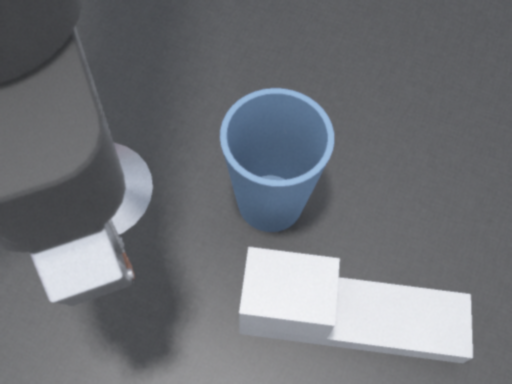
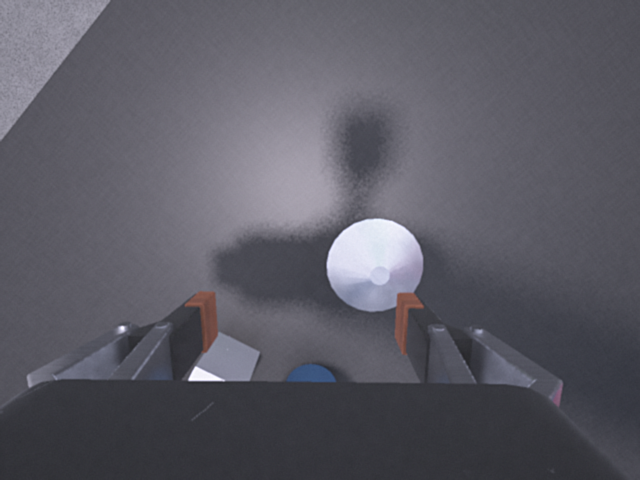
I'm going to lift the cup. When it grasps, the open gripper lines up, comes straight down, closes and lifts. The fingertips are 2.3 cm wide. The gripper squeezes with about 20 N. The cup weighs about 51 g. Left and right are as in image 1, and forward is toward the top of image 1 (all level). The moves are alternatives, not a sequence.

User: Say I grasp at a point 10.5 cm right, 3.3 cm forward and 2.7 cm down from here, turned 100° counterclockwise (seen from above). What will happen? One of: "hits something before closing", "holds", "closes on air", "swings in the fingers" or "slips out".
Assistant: holds

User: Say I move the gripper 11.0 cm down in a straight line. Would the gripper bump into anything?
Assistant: Yes.

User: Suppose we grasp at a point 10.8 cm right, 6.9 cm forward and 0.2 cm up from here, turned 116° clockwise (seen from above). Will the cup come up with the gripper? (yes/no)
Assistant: no

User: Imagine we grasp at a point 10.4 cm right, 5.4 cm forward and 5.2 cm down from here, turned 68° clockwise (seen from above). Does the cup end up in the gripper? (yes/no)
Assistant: yes

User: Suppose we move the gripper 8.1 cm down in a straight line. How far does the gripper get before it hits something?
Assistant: About 7.0 cm

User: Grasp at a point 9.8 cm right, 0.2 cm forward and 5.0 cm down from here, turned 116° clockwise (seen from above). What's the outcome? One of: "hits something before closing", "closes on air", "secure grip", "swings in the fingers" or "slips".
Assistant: slips

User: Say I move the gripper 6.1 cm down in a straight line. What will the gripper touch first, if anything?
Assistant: Nothing

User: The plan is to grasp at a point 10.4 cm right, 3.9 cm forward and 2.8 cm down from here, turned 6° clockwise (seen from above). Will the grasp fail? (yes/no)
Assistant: no

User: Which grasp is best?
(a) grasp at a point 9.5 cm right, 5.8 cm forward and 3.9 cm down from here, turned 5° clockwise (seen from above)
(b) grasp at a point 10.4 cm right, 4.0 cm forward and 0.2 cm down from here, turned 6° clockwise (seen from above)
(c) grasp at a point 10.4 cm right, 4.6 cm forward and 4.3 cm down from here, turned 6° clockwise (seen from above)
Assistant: (c)

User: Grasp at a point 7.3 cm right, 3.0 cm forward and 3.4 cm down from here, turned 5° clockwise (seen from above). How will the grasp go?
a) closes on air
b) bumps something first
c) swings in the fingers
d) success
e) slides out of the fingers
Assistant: e

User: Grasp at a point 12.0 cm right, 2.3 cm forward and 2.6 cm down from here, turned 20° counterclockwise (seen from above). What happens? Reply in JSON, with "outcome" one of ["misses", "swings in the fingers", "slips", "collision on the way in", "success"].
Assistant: {"outcome": "collision on the way in"}

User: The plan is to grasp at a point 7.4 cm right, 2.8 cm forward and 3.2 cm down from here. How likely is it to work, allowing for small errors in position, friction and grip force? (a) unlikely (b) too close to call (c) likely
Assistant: b

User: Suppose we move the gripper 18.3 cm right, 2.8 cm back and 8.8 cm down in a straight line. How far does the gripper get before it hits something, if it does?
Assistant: About 8.8 cm
